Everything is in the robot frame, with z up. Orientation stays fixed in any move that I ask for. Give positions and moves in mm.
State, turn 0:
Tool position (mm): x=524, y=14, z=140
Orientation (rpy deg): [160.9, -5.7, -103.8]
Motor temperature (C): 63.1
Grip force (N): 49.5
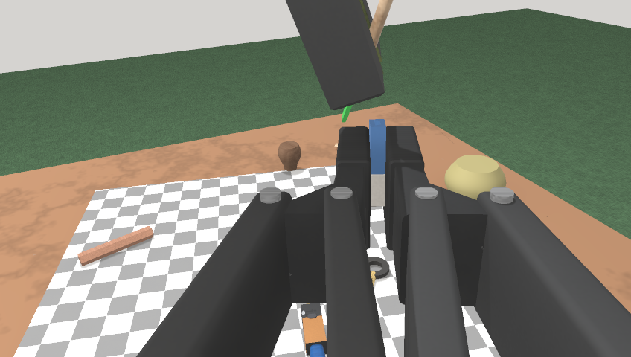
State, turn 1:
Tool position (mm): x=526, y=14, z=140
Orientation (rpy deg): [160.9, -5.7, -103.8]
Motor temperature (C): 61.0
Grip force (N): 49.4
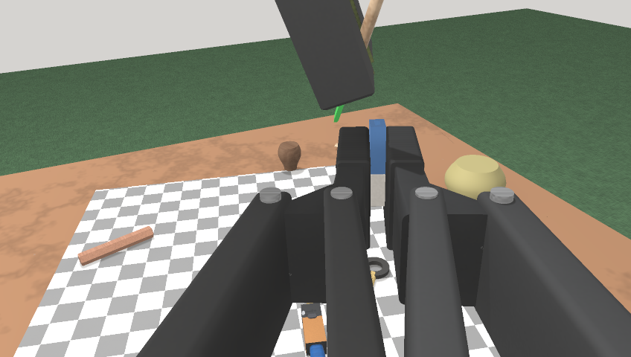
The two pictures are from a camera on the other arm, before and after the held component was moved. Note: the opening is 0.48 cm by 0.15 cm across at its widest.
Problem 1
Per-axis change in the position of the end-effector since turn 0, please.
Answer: x=2, y=0, z=0

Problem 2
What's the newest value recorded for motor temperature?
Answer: 61.0 C
